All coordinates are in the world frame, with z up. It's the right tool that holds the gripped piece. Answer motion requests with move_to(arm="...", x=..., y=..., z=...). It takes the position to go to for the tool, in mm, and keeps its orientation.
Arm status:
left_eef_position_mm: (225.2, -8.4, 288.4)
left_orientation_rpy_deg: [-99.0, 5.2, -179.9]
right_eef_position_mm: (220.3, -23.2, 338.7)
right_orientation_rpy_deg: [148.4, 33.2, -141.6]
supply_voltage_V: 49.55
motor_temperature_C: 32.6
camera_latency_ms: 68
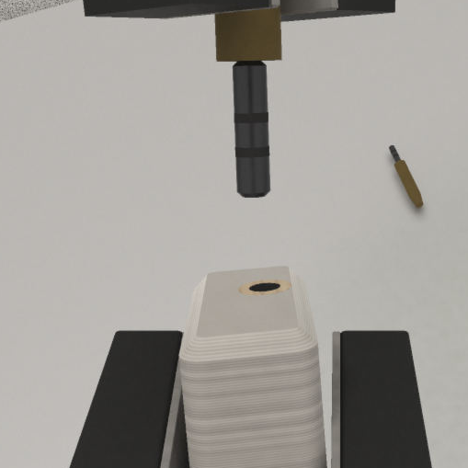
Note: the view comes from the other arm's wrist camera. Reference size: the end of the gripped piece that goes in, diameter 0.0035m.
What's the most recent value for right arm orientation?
[148.4, 33.2, -141.6]
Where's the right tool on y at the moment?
-23.2 mm
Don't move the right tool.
move_to(arm="right", x=220.3, y=-23.2, z=338.7)
